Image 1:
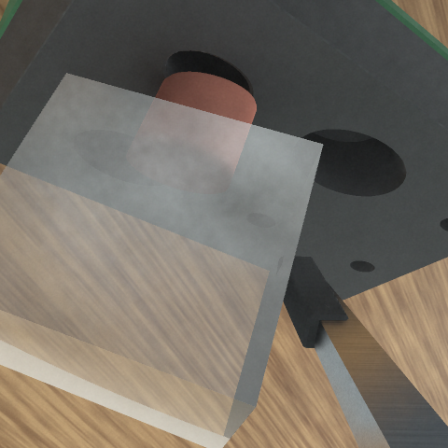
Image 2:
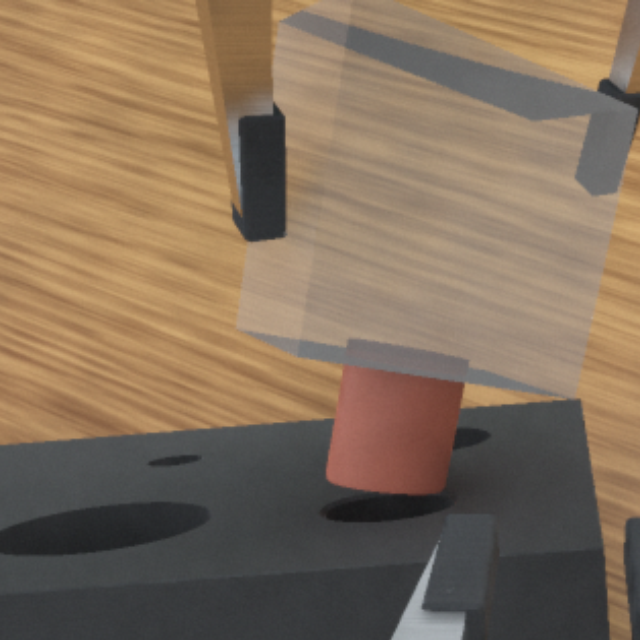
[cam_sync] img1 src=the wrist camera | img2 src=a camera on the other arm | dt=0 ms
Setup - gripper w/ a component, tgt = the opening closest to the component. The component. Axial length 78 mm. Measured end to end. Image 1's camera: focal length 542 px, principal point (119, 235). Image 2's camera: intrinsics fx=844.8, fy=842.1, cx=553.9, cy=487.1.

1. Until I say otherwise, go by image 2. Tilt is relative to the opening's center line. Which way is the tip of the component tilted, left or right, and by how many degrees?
Left, 19 degrees
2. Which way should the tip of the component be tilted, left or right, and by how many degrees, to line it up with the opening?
Right, 19 degrees
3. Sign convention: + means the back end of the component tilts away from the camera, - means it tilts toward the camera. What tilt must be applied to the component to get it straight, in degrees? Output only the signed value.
-8
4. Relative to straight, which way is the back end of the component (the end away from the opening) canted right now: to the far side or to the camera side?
Far side
